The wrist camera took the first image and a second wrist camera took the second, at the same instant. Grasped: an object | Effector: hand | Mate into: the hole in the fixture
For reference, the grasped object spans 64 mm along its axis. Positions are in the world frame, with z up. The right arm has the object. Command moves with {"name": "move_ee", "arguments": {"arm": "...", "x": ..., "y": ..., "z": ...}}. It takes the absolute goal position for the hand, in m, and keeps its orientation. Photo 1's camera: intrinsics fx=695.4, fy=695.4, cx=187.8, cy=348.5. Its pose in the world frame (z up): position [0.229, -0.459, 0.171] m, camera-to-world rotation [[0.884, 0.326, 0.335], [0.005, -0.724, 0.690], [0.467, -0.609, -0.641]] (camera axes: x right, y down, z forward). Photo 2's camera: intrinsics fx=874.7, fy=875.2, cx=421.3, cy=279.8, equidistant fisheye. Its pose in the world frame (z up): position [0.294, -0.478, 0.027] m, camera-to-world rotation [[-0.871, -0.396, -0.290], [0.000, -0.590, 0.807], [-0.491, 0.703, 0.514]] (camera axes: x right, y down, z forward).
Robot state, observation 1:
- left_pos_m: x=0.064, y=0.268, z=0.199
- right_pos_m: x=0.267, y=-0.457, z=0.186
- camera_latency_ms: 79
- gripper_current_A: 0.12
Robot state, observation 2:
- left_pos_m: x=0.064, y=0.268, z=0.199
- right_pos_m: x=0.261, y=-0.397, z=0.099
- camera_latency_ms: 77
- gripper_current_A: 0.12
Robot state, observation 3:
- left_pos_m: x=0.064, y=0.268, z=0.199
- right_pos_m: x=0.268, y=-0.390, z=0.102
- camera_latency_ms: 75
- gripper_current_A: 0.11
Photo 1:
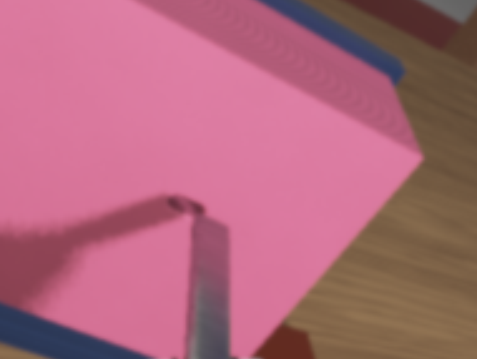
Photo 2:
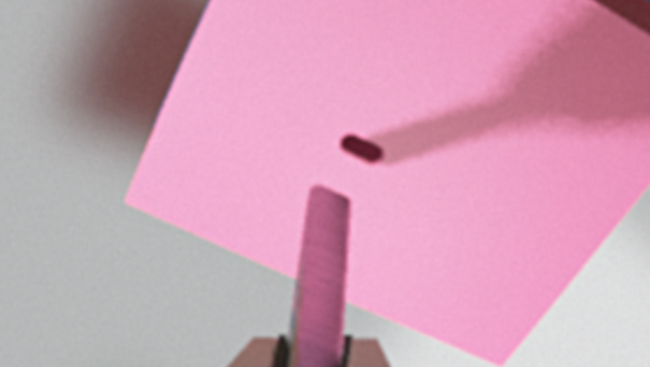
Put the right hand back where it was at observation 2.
{"name": "move_ee", "arguments": {"arm": "right", "x": 0.261, "y": -0.397, "z": 0.099}}
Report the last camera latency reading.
75 ms
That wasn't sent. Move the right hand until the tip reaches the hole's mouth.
{"name": "move_ee", "arguments": {"arm": "right", "x": 0.265, "y": -0.379, "z": 0.097}}
